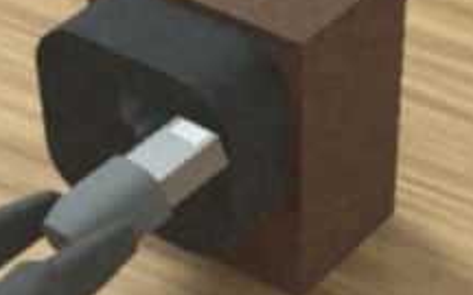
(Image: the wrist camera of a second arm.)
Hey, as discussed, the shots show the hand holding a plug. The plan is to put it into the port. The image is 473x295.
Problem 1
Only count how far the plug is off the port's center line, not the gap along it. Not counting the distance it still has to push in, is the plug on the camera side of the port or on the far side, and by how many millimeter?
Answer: On the camera side, 13.9 mm.

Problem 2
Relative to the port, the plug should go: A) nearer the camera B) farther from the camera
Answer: B

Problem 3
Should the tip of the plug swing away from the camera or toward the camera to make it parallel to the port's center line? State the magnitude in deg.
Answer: 15° away

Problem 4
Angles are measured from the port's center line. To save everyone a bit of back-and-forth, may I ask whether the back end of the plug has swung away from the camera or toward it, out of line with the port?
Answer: Away

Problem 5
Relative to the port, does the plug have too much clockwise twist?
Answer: No.

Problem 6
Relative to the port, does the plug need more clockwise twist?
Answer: Yes.
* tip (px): (204, 139)
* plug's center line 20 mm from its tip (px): (123, 201)
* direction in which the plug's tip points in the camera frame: [0.70, -0.61, 0.38]
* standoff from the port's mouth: 2.7 mm
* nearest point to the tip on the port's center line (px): (135, 124)
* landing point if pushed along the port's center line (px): (213, 132)
